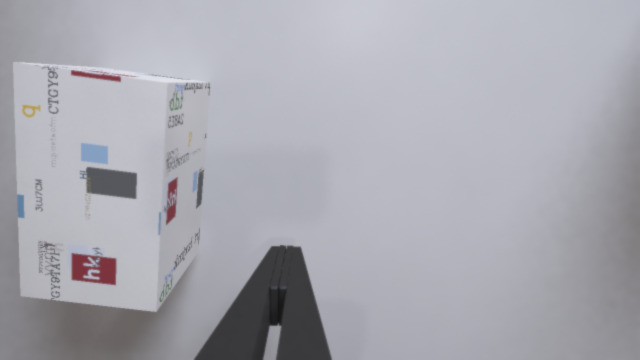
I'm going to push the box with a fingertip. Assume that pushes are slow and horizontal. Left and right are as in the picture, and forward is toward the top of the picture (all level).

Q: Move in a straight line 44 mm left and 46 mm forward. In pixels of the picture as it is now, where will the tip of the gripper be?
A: [152, 134]

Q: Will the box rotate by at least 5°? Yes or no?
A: Yes
